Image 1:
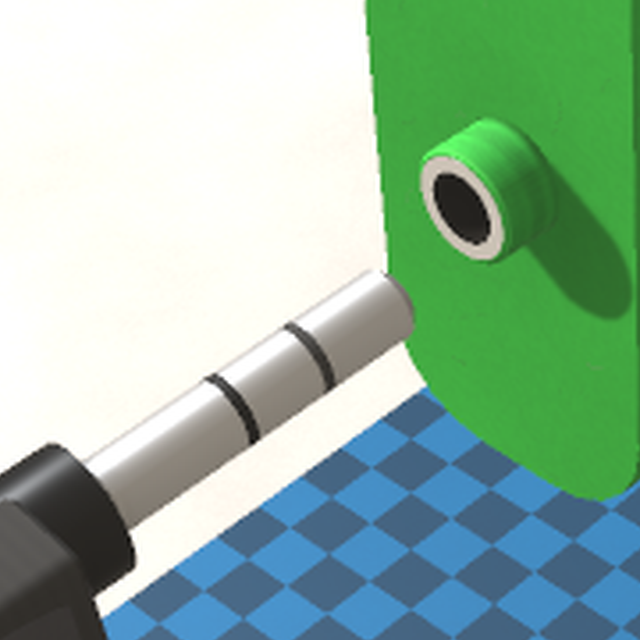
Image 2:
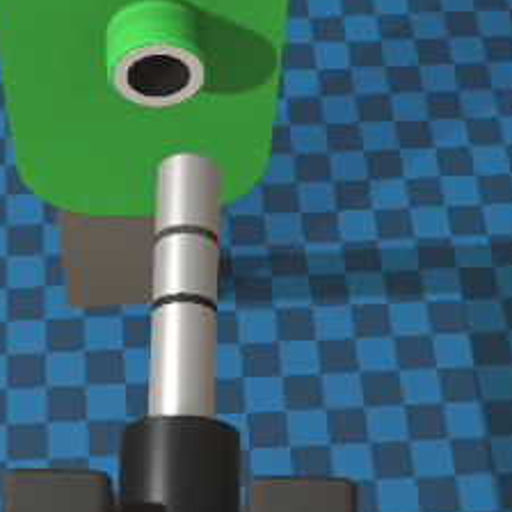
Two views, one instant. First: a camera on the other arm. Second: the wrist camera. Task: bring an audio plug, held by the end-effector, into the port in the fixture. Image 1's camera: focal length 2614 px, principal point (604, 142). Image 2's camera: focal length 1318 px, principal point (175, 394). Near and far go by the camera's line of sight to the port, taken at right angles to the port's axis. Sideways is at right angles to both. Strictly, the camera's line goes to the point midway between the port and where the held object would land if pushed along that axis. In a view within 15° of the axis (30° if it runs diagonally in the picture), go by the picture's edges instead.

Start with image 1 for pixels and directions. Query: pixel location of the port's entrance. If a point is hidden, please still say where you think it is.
(461, 208)
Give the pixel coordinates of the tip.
(396, 297)
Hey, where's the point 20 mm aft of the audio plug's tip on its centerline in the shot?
(197, 433)
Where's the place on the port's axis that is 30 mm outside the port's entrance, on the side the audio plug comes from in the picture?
(180, 389)
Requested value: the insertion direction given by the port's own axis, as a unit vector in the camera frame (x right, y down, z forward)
[0.68, -0.44, 0.58]
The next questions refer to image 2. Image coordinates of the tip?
(188, 162)
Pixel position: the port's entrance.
(158, 76)
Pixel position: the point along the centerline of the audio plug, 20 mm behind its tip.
(183, 339)
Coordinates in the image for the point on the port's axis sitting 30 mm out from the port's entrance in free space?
(169, 321)
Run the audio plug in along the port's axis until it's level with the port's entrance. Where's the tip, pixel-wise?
(184, 86)
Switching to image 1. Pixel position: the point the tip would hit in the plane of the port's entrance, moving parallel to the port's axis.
(486, 238)
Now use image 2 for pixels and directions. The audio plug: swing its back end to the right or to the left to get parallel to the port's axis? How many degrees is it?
4° right
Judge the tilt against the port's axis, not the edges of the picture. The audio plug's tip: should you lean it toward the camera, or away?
away
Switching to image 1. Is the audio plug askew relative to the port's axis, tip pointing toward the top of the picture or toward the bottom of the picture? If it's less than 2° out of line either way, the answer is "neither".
neither
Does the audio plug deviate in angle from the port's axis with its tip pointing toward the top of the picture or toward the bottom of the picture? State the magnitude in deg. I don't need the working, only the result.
1° up
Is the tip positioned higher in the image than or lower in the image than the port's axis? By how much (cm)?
0.32 cm lower
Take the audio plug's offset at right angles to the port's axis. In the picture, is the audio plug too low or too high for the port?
It's too low in the picture.
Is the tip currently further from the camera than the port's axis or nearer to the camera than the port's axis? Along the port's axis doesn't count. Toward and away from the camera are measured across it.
Nearer
